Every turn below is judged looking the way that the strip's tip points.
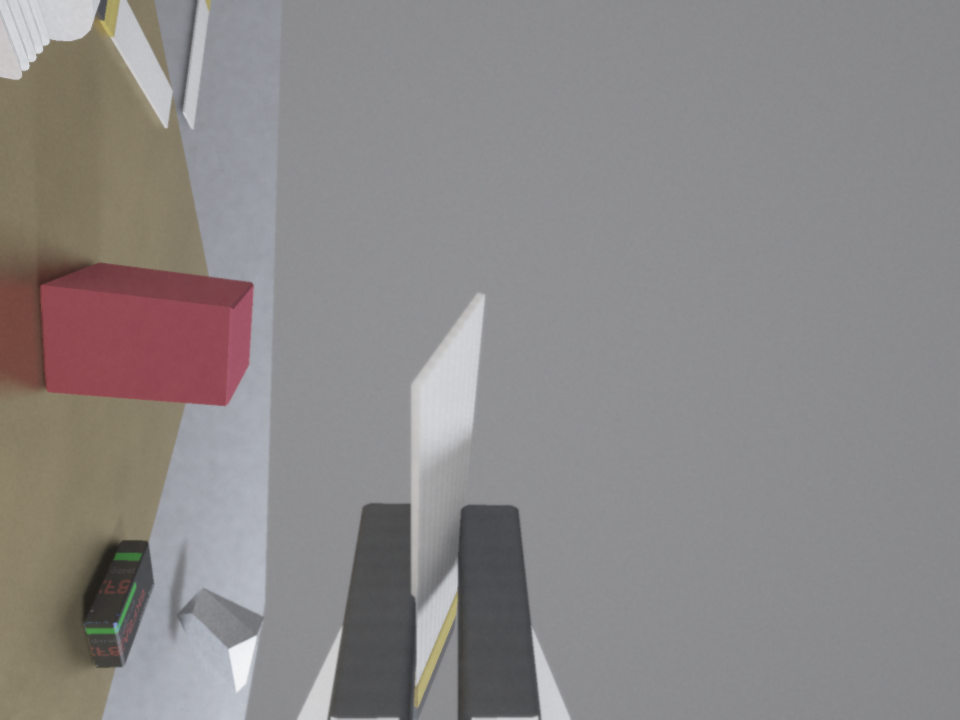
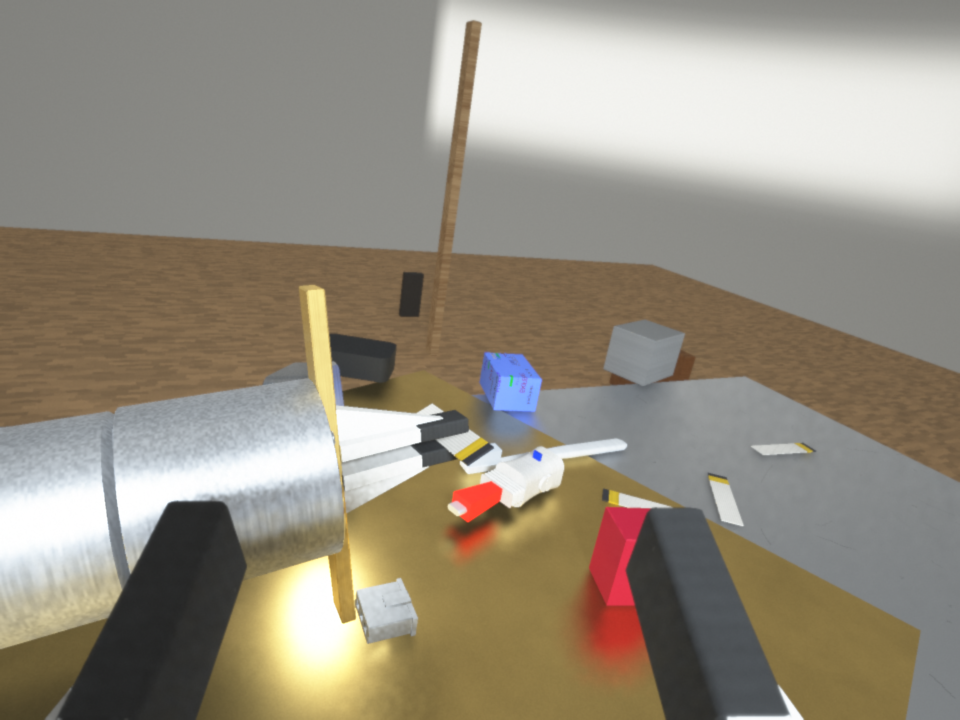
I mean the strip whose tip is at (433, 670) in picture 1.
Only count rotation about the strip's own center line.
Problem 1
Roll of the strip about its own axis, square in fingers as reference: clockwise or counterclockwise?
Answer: clockwise
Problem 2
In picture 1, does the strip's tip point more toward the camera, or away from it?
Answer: away
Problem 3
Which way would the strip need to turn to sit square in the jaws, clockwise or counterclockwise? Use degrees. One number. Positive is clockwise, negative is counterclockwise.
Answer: -22
